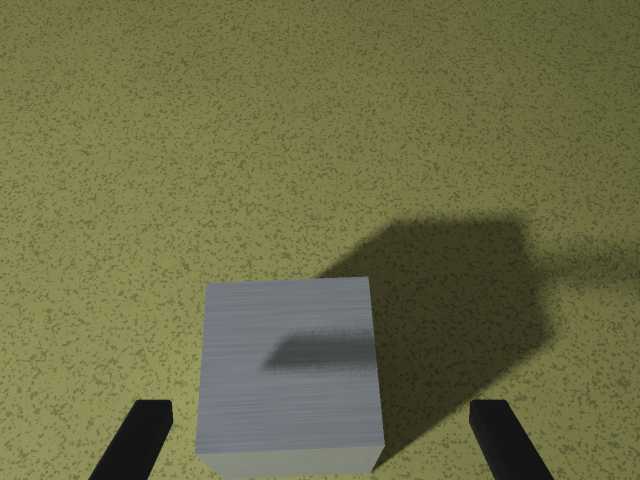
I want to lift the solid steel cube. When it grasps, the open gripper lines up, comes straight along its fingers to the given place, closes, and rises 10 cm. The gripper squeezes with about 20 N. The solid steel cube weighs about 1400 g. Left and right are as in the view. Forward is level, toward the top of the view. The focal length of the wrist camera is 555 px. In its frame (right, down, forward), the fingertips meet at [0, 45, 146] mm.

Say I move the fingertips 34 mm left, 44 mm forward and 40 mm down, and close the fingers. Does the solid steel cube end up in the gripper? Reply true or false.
false
